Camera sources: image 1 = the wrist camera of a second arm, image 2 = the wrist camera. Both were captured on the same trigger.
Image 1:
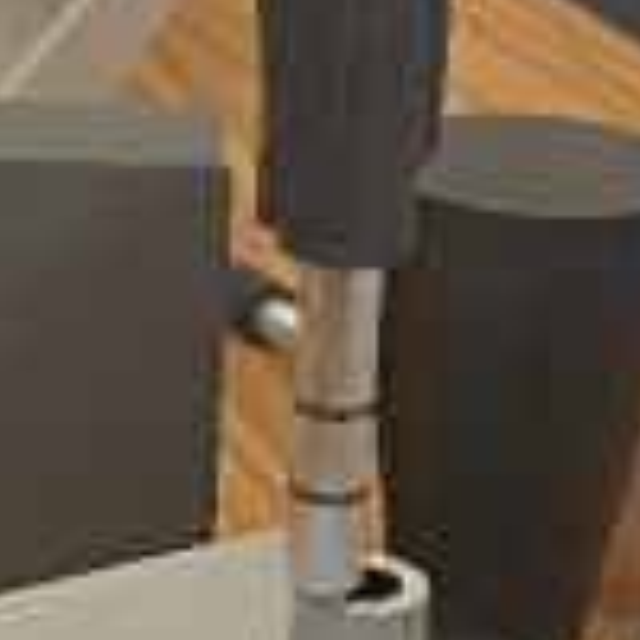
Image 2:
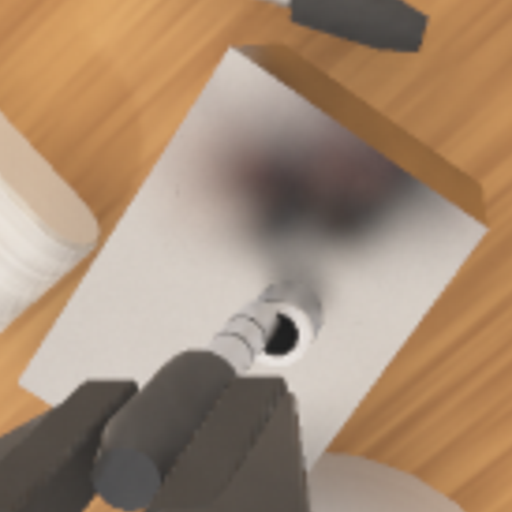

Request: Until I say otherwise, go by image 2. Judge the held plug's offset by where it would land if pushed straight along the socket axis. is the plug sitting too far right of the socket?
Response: no

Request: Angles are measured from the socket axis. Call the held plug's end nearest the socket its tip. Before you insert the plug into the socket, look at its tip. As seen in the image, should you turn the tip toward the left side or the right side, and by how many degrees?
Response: The left side, 2 degrees

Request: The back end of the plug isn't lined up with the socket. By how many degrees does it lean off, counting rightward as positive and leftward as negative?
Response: -2°

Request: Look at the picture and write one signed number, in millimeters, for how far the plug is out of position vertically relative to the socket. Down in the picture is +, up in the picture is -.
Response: -2.5 mm
